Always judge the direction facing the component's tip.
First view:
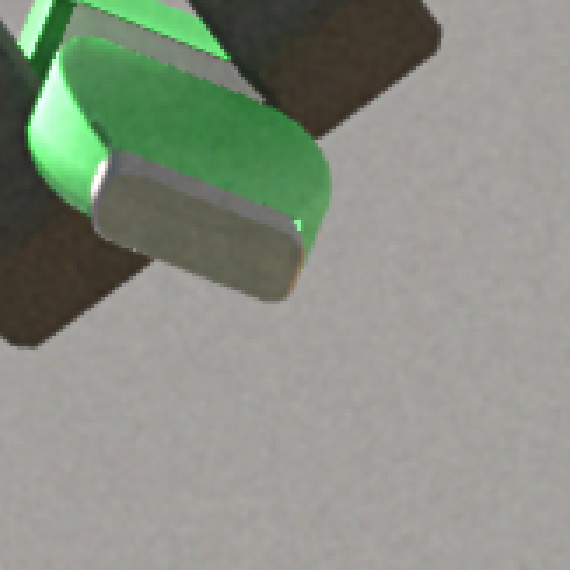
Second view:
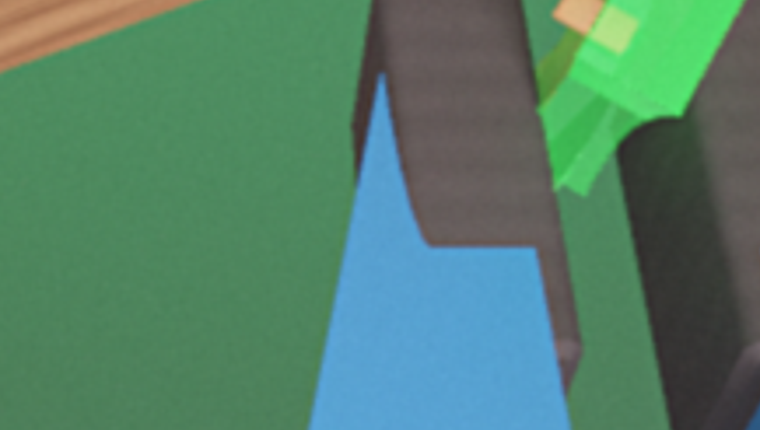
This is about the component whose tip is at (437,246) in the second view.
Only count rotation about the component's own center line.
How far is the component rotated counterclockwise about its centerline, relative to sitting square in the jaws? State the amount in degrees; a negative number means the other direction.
+32
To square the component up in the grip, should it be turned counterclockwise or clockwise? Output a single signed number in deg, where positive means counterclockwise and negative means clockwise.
-32
